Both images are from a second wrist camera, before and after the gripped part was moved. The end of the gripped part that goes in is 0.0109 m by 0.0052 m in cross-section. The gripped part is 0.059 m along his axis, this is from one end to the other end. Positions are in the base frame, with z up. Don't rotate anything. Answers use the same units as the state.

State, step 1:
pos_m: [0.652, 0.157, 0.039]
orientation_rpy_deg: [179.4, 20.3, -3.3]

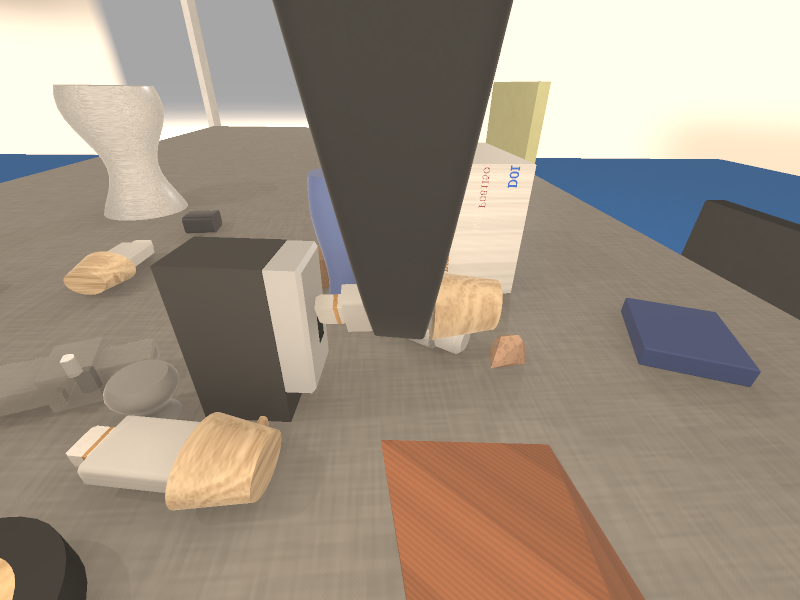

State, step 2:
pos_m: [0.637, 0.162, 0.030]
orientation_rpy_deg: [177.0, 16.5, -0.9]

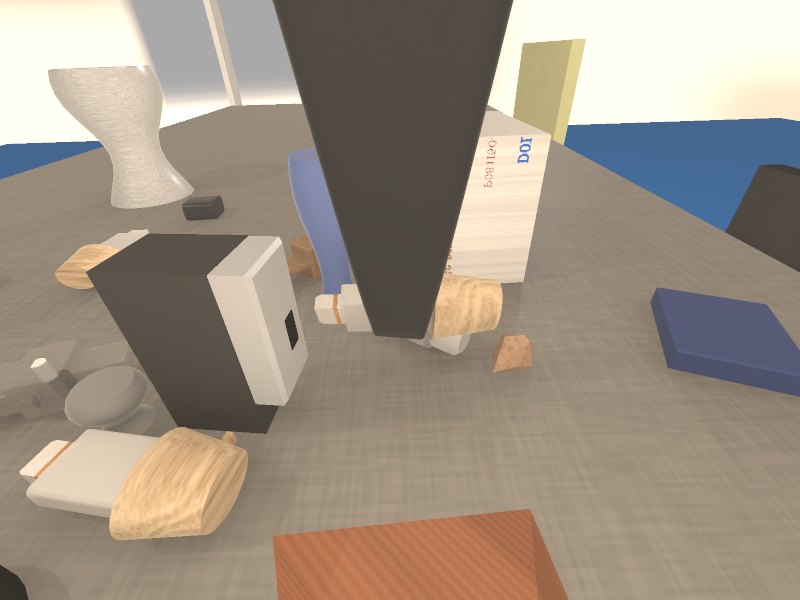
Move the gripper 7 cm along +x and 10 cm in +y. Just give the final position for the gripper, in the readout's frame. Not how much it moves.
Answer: [0.707, 0.262, 0.030]
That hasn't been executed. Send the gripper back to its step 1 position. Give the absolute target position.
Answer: [0.652, 0.157, 0.039]
